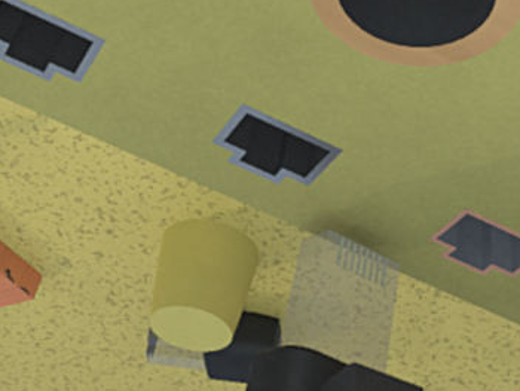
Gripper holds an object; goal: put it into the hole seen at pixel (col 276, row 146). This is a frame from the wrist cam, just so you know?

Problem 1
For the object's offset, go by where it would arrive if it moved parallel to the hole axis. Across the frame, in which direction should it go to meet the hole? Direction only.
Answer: left
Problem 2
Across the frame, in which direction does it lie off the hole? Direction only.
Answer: right
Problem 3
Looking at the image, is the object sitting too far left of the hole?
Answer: No
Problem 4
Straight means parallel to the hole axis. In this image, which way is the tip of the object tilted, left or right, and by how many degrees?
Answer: Right, 3 degrees
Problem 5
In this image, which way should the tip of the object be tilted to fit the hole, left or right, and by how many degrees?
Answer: Left, 3 degrees
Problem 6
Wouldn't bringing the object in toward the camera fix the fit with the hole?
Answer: Yes
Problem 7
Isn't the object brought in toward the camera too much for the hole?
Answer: No
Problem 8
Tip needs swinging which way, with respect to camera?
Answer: Away from the camera.
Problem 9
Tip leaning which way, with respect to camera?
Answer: Toward the camera.
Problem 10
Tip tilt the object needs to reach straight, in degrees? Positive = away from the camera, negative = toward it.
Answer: +10°
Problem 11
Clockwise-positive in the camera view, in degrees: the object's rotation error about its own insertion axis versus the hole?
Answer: 7°
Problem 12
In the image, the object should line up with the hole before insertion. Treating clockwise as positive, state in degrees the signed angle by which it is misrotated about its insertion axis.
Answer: +7°
